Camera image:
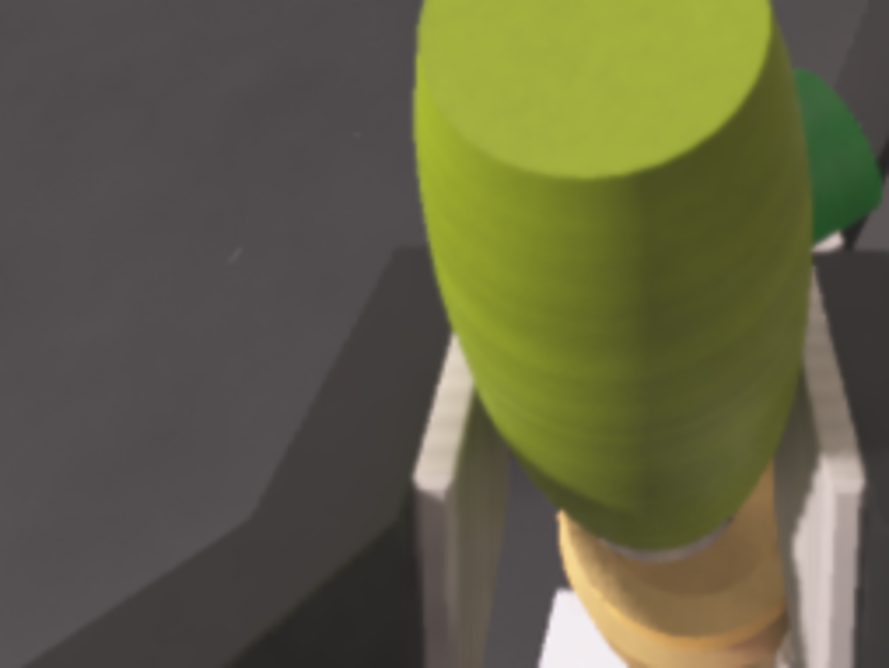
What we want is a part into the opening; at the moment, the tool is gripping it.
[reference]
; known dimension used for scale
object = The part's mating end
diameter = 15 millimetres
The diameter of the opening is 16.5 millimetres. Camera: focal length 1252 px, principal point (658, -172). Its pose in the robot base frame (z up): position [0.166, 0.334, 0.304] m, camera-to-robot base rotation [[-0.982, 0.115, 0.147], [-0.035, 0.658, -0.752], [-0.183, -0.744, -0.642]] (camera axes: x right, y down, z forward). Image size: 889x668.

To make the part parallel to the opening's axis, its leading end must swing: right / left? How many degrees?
right, 1 deg

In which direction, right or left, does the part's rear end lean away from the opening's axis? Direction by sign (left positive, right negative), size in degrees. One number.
-1

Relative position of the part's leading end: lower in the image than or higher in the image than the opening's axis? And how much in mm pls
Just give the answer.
higher, 0.1 mm
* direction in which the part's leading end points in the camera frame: [0.05, 0.69, 0.72]

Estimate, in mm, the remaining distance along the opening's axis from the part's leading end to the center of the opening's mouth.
Hard to tell from nearly end-on: about 0 to 12 mm. A side view would help.
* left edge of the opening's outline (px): (596, 487)

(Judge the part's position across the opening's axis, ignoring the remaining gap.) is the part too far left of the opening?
yes

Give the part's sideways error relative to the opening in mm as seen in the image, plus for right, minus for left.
-2.3 mm

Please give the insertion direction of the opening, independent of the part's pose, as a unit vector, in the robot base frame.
[0.12, -0.14, -0.98]
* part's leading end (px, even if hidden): (658, 461)
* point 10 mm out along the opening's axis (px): (684, 453)
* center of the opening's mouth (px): (691, 485)

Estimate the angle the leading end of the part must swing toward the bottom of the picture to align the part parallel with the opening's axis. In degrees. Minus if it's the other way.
-3
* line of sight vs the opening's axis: 13 deg

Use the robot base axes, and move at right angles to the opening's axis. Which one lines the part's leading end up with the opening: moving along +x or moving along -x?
-x
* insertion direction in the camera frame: [0.07, 0.65, 0.75]
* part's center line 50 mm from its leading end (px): (613, 151)
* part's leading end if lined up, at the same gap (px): (686, 461)
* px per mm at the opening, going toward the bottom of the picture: 12.8
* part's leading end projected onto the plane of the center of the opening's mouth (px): (664, 484)
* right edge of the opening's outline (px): (787, 483)

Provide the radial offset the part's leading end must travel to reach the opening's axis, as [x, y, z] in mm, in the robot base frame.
[-2.3, 0.0, -0.3]
